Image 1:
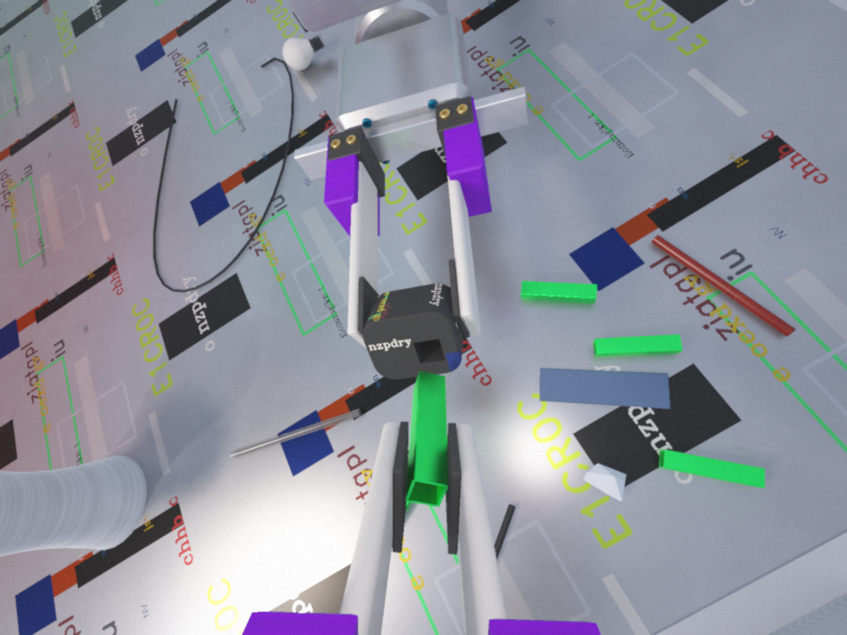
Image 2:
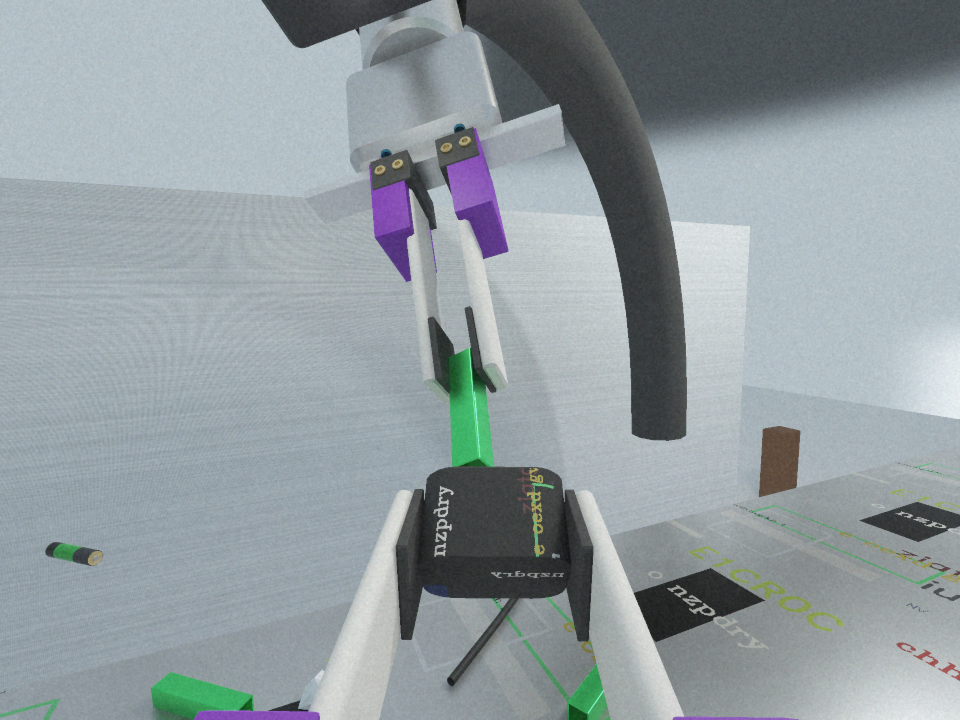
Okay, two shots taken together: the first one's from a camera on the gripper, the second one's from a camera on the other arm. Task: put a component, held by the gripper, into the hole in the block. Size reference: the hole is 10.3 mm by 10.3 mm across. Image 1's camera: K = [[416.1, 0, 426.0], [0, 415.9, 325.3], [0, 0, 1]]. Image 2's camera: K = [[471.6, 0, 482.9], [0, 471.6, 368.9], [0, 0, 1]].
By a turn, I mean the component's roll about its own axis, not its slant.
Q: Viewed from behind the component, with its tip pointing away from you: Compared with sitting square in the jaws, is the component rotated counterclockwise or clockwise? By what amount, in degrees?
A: Clockwise, 13 deg

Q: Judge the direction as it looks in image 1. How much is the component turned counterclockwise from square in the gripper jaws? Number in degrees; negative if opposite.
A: -13

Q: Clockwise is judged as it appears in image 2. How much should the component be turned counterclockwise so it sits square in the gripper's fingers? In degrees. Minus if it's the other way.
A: -13

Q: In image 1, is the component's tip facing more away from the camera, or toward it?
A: Away
